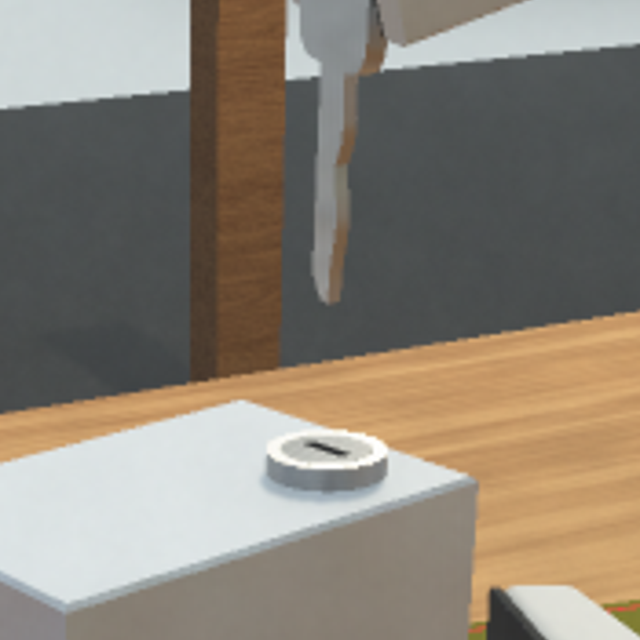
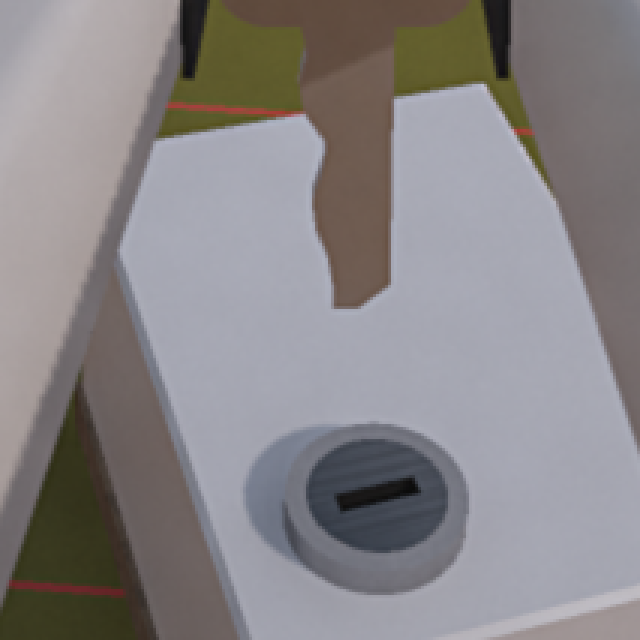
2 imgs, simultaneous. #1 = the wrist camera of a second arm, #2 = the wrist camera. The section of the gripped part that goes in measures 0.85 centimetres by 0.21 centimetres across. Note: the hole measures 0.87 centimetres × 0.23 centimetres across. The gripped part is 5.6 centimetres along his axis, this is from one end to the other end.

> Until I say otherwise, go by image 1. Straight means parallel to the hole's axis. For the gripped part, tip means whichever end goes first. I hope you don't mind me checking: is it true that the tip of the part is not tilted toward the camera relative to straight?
Yes

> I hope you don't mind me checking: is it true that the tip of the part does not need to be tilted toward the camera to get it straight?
No

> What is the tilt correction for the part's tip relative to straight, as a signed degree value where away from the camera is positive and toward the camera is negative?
-3°

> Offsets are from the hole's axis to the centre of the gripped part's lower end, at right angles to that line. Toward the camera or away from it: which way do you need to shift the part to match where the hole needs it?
Away

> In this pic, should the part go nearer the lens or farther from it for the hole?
Farther

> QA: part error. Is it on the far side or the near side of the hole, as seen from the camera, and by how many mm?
Near side, 5.1 mm
